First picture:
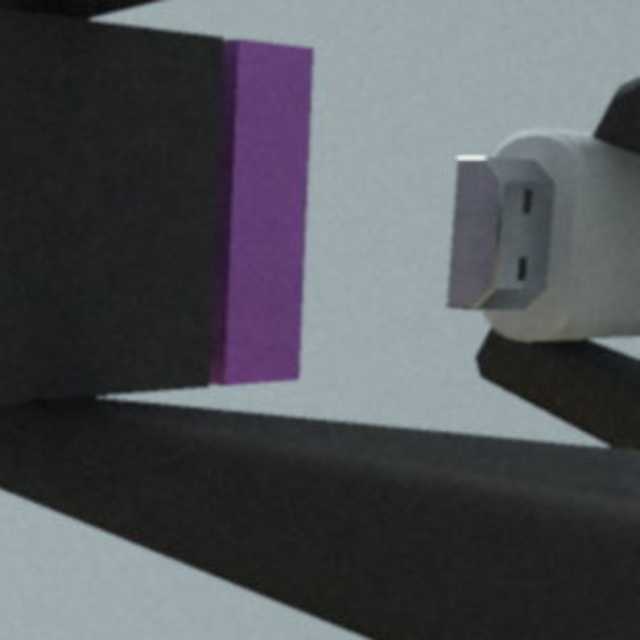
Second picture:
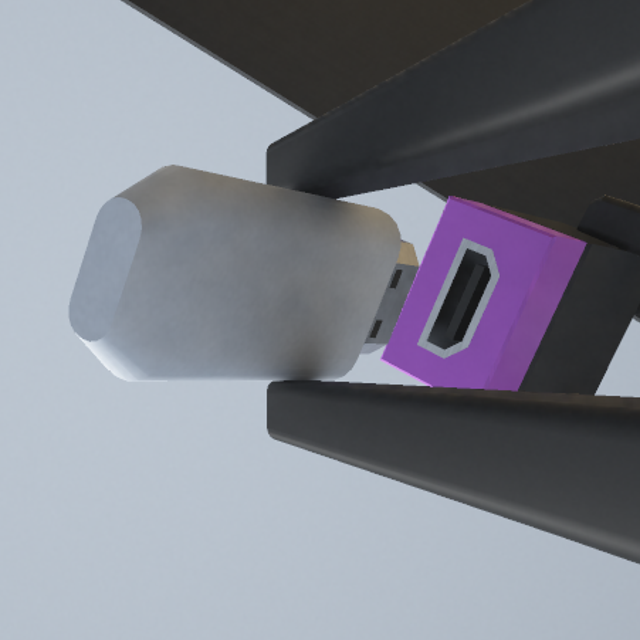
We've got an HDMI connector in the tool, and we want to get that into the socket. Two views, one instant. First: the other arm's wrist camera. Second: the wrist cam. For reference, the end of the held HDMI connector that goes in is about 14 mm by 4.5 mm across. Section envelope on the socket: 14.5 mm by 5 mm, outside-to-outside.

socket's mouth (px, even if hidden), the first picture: (218, 213)
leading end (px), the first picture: (474, 233)
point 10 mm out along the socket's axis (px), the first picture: (289, 215)
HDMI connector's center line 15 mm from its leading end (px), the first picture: (560, 235)
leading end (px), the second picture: (388, 298)
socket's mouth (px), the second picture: (461, 302)
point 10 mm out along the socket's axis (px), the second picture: (425, 298)
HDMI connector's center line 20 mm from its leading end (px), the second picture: (291, 288)
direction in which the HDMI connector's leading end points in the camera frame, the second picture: [0.72, 0.04, 0.69]
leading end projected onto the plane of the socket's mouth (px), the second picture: (503, 310)
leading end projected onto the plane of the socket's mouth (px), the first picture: (282, 231)

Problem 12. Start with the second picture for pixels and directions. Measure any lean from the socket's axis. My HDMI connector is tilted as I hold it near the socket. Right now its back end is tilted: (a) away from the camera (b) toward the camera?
b

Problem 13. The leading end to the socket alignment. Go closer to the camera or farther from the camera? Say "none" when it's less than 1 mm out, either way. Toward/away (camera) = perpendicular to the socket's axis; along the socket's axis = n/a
farther

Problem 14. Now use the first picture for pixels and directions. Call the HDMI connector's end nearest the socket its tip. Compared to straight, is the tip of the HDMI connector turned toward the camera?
No

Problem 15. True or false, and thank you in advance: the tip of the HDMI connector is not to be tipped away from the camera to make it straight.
True
